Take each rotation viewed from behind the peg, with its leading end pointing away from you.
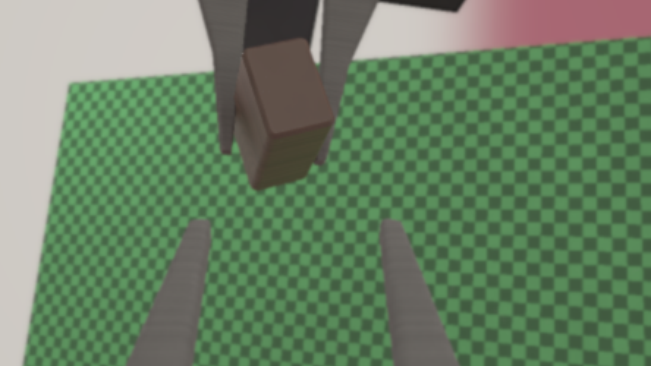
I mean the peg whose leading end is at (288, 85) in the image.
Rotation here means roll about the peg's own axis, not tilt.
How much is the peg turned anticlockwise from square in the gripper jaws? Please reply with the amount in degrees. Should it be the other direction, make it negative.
-21
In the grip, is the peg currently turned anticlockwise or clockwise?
clockwise
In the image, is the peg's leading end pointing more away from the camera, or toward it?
toward
